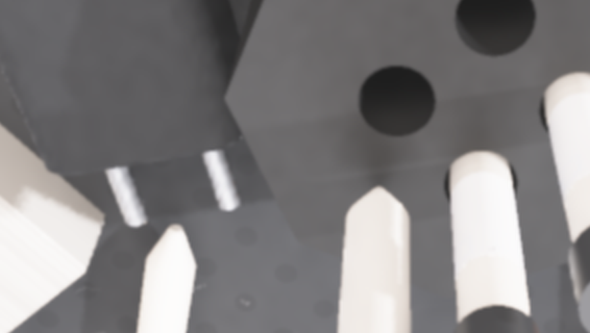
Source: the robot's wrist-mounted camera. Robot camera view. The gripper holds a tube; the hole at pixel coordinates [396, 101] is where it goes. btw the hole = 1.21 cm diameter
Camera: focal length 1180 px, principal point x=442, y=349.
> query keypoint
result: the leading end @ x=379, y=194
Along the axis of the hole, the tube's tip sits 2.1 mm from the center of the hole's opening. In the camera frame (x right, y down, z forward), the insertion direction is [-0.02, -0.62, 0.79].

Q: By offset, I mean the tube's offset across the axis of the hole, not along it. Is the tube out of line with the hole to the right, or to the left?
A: left
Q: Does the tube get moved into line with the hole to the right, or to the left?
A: right
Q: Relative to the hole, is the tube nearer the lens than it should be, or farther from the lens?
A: Farther
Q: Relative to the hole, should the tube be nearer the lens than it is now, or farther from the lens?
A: Nearer
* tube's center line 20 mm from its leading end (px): x=376, y=263
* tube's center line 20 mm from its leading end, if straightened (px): x=376, y=263
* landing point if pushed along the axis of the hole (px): x=379, y=187
